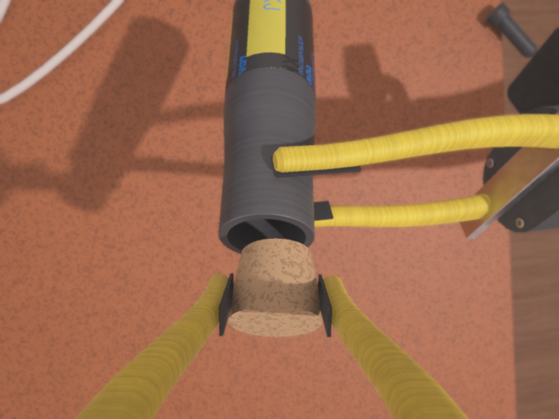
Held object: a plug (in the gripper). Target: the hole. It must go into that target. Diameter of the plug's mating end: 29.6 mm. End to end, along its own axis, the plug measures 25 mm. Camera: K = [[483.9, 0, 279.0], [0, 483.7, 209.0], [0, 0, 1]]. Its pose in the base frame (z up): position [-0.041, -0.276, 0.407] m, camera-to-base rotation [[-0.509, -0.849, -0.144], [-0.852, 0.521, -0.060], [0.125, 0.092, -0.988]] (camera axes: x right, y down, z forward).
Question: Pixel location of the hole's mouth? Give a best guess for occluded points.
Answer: (266, 238)
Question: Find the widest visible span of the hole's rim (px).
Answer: 79 px
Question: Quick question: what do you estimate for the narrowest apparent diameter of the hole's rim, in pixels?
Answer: 36 px
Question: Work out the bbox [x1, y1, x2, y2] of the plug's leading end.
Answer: [241, 238, 311, 269]
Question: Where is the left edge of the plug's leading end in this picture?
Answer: (241, 254)
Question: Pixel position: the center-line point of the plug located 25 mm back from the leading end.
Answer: (275, 322)
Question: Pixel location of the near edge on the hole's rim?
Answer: (266, 218)
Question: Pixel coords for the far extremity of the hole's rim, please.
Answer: (266, 255)
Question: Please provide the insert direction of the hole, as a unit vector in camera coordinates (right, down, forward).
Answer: [0.01, -0.86, 0.51]
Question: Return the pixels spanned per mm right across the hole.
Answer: 2.6
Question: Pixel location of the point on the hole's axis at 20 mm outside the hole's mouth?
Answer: (265, 288)
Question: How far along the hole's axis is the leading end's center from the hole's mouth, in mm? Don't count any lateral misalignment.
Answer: 8.7 mm
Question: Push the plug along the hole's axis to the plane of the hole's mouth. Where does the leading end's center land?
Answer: (276, 234)
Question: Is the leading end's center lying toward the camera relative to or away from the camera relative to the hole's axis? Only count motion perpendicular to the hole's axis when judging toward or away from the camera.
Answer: Toward
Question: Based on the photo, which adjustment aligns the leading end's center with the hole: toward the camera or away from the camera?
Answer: Away
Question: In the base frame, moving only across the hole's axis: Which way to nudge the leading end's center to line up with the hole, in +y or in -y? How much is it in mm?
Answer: +y, 4.0 mm
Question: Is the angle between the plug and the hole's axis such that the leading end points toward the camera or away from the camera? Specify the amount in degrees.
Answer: Away, 1°
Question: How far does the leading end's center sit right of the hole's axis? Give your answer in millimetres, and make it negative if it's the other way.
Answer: 3.8
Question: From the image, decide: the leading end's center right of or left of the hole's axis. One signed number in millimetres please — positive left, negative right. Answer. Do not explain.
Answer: -3.8
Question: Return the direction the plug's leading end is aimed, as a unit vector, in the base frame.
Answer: [0.64, -0.49, -0.60]
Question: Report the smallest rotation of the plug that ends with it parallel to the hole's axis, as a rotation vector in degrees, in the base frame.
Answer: [0, -1, 0]
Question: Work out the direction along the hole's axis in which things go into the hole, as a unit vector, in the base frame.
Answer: [0.65, -0.49, -0.58]
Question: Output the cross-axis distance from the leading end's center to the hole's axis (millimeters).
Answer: 5.2 mm
